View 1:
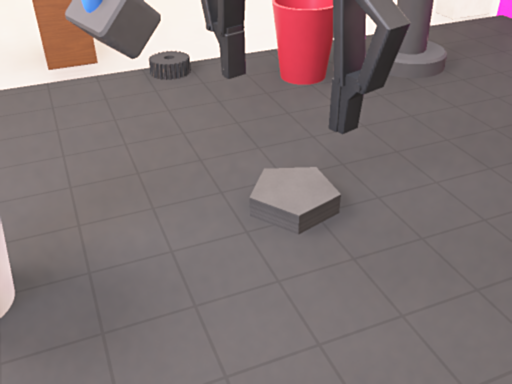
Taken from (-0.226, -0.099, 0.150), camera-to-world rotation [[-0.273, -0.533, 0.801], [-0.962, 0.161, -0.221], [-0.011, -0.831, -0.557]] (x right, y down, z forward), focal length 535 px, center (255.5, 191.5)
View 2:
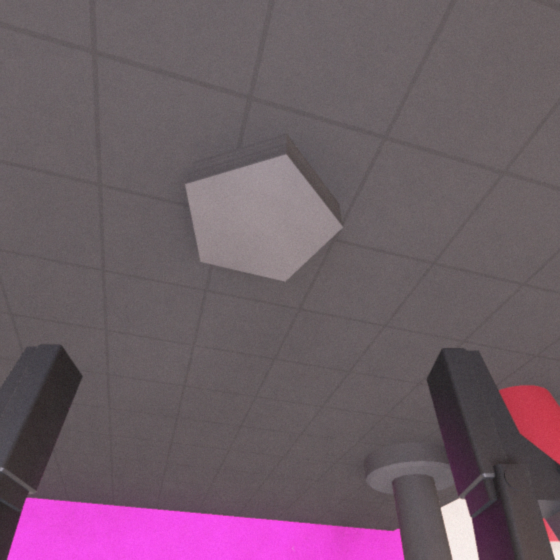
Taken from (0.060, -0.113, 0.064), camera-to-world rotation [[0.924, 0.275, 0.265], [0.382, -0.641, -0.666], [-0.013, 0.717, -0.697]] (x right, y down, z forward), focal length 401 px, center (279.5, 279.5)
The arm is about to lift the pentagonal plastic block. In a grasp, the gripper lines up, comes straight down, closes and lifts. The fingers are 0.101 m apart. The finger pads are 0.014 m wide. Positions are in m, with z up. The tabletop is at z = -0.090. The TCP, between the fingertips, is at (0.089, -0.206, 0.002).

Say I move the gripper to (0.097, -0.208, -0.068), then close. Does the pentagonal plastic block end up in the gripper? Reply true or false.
false
